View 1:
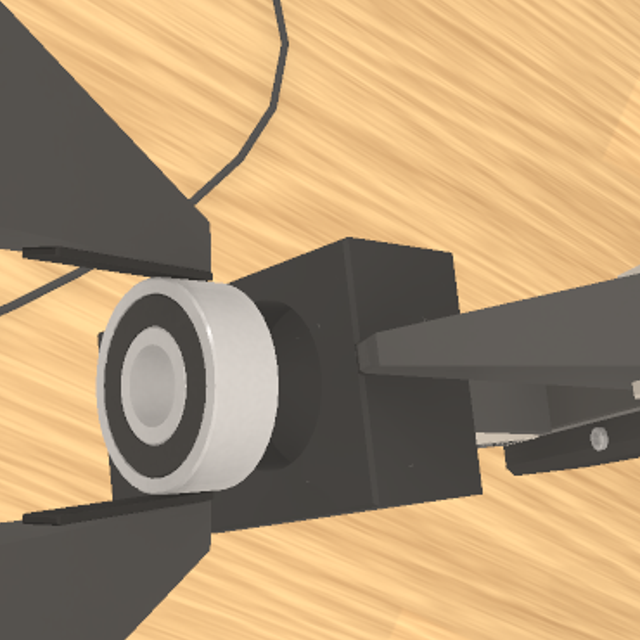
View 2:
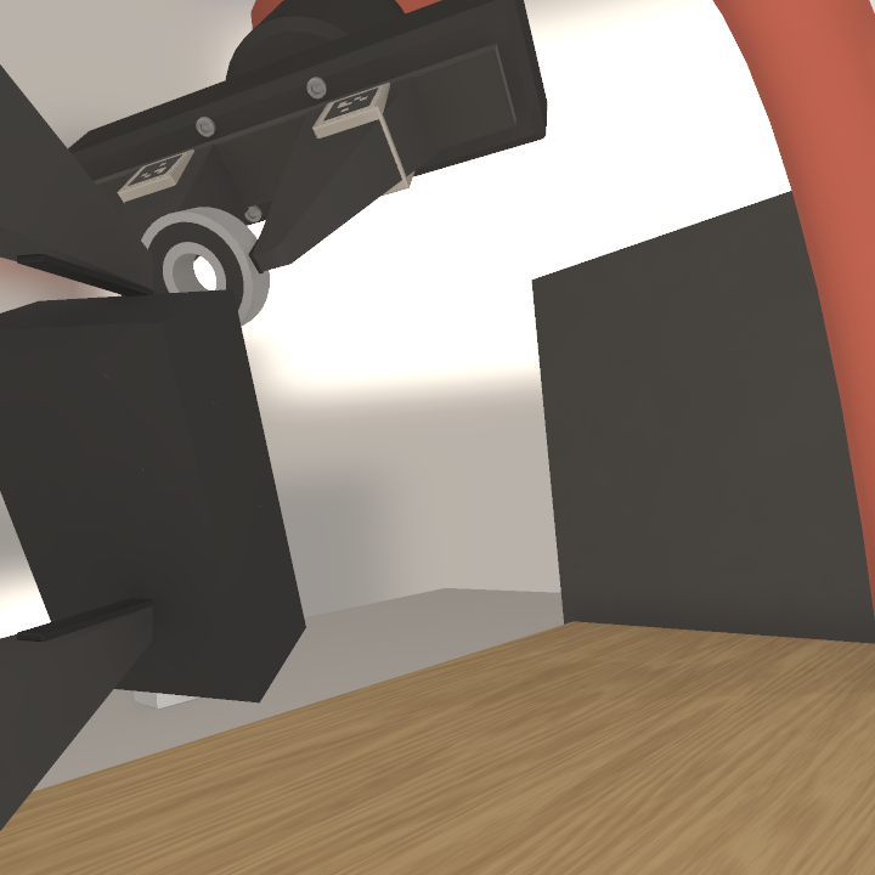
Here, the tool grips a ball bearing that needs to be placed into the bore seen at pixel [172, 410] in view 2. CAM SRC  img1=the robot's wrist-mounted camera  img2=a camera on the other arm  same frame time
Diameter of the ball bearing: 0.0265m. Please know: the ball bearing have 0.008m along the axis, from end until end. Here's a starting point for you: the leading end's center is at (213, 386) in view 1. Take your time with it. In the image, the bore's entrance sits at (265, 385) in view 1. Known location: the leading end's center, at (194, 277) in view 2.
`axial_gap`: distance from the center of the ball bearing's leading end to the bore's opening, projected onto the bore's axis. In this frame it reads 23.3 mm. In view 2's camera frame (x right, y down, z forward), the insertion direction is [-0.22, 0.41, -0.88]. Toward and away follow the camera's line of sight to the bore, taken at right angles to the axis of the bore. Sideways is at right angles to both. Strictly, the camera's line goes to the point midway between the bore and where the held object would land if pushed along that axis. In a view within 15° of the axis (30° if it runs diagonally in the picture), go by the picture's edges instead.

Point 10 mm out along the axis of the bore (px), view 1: (209, 385)
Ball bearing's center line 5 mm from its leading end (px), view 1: (177, 386)
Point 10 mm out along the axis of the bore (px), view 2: (200, 392)
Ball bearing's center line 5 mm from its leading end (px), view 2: (206, 272)
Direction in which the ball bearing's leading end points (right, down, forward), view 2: [-0.23, 0.41, -0.88]
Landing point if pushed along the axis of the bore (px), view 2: (126, 303)
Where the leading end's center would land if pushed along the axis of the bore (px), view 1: (355, 386)
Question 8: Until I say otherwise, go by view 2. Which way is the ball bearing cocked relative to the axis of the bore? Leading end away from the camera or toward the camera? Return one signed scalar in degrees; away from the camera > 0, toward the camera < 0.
0.4
